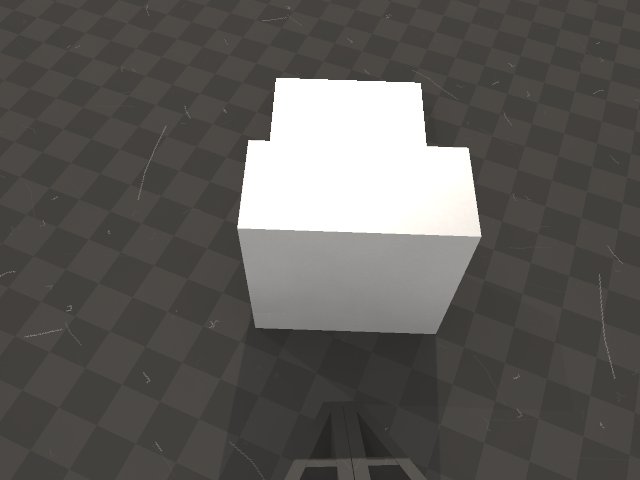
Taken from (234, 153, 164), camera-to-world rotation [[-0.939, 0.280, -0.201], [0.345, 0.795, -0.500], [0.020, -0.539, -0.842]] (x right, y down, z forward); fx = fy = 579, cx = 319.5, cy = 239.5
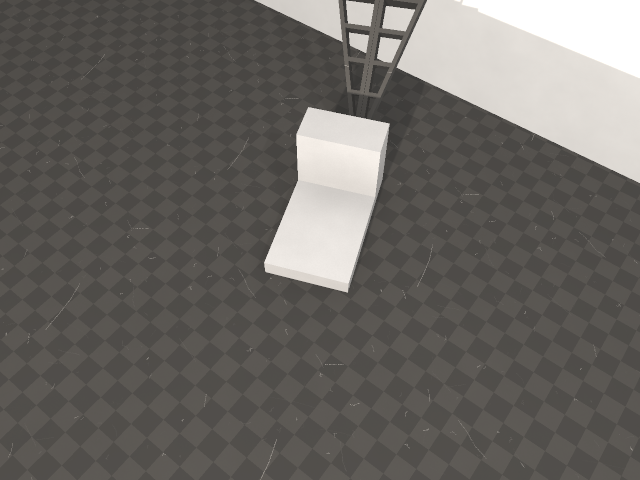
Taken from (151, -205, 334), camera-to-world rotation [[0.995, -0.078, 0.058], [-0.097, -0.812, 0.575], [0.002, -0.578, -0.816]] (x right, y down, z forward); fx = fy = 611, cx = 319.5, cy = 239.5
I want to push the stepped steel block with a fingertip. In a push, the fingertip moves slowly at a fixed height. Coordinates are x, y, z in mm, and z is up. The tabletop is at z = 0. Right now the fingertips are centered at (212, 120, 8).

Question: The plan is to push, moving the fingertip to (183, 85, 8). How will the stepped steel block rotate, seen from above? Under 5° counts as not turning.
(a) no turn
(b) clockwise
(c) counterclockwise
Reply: c

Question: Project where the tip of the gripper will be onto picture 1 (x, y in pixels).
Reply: (390, 291)

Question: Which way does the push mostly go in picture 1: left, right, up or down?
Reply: up
